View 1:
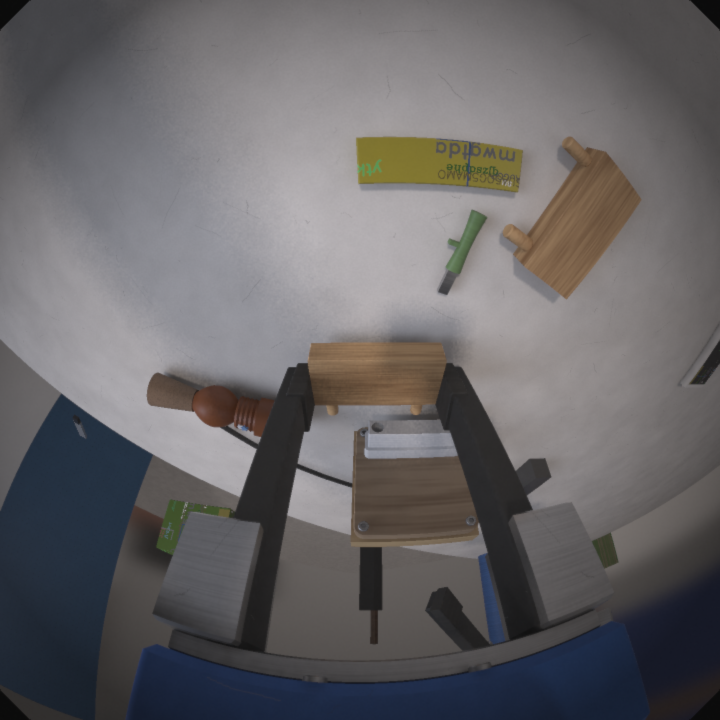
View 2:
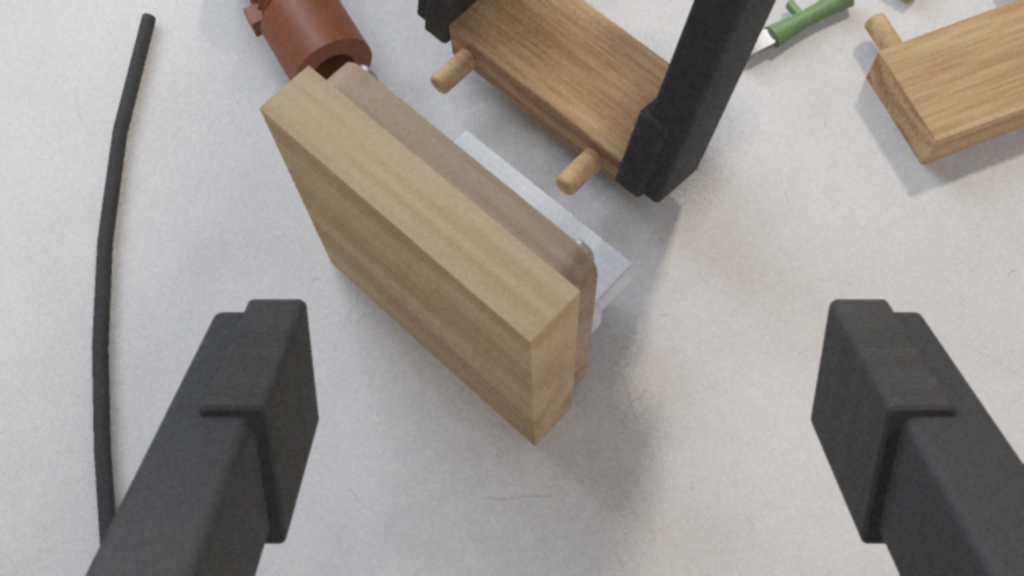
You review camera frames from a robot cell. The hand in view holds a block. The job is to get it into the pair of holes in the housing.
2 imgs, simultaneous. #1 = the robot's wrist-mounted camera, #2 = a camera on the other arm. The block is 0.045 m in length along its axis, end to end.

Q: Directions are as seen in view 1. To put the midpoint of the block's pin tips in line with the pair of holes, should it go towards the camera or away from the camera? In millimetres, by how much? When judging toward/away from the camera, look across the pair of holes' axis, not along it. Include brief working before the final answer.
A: View 1: leading end at (374, 411), pair of holes at (417, 426)
View 2: leading end at (498, 136), pair of holes at (547, 204)
Let g be the gap along the axis, d the offset away from view 1's camera, and s the offset to the right in view 1
s ≈ -25.5 mm
In view 1 it looks 2.5 mm out along the axis: 0.59 g + 0.8 d + 0.1 s = 2.5
In view 2 it looks 3.3 mm out along the axis: 0.94 g - 0.3 d + 0.17 s = 3.3
Solving: g = 8.2 mm, d = 0.3 mm
Answer: 0.3 mm towards
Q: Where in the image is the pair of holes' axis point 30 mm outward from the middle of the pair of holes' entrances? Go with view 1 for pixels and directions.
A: (426, 392)
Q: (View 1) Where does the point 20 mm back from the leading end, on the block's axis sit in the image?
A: (375, 387)
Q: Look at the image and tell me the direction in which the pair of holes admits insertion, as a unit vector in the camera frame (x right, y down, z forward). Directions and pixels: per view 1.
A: [0.00, 0.74, 0.68]
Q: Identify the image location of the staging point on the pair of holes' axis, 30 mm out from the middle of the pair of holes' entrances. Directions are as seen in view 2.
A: (625, 128)
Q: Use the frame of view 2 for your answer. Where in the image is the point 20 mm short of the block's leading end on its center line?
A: (549, 88)
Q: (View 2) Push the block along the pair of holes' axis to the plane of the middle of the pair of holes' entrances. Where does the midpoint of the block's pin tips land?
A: (477, 155)
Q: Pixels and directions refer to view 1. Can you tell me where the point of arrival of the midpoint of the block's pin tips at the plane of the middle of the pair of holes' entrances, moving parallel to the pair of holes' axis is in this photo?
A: (374, 420)
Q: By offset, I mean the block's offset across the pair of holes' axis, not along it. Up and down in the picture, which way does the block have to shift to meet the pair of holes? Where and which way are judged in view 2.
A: Down
